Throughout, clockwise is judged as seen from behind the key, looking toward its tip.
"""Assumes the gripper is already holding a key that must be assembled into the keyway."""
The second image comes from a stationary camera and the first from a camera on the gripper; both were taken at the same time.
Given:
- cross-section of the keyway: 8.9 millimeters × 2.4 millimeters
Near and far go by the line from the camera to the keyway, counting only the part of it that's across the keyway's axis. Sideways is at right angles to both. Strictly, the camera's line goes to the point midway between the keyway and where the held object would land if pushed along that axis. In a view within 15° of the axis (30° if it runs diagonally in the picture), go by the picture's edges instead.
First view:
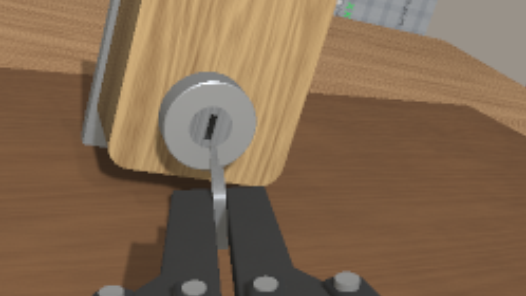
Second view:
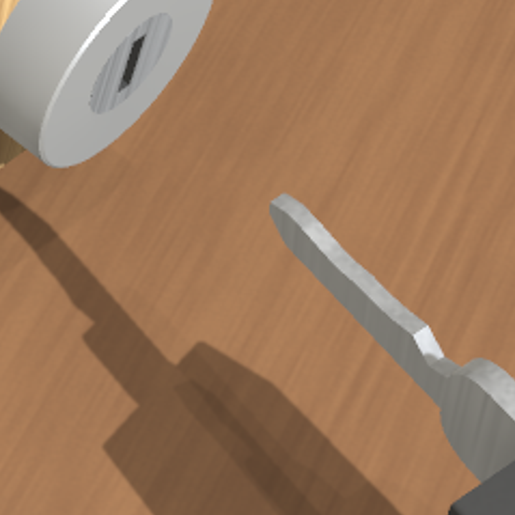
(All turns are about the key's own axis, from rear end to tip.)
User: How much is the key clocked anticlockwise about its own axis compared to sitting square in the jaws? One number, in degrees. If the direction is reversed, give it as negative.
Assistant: 0.0

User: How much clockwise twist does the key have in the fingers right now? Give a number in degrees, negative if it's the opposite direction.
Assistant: 0.0
